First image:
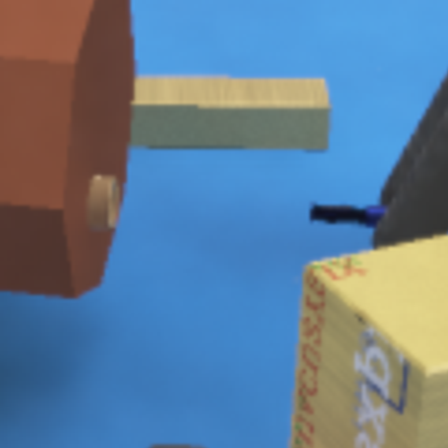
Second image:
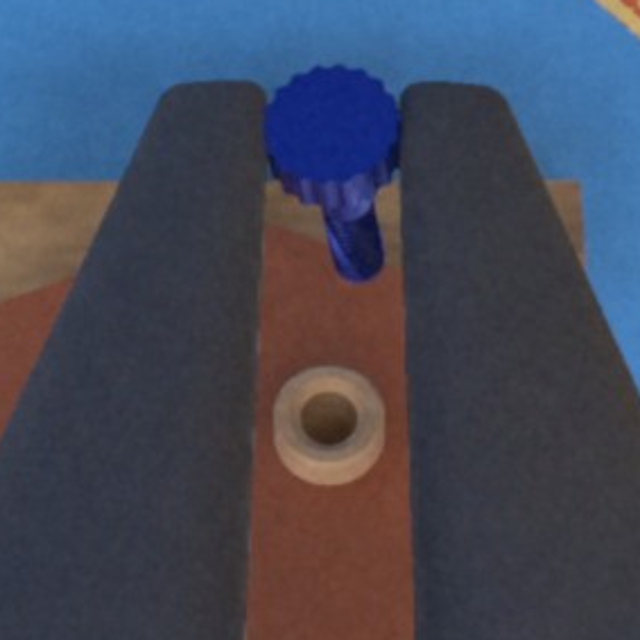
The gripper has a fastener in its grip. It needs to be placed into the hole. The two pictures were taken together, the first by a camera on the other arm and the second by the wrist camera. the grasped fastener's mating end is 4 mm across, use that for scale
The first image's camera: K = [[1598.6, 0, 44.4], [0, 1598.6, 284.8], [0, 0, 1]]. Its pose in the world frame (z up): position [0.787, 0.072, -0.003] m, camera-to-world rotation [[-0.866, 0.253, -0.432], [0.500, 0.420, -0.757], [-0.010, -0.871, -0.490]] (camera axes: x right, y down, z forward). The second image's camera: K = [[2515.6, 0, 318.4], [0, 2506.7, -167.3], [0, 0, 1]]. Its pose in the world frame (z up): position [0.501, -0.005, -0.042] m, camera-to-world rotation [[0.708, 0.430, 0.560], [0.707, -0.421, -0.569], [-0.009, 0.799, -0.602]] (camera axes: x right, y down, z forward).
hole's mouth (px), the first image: (113, 204)
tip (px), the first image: (310, 212)
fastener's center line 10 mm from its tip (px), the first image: (368, 216)
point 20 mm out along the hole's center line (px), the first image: (222, 215)
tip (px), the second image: (359, 260)
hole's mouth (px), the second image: (328, 414)
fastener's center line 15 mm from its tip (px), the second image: (338, 161)
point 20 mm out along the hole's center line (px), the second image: (324, 311)
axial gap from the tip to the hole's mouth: 36 mm
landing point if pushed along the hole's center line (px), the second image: (361, 454)
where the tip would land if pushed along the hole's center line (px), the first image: (110, 192)
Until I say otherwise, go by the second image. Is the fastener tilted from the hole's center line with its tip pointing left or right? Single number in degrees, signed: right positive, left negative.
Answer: +5
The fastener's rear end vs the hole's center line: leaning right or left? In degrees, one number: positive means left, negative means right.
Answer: +5
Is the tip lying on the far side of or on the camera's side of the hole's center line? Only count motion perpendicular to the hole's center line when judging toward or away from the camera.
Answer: camera's side
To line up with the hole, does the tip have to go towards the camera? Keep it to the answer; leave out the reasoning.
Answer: no
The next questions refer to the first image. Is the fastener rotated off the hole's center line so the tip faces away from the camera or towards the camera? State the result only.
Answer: towards
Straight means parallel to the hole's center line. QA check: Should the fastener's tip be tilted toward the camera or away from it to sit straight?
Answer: The tip should be tilted 5° away from the camera.
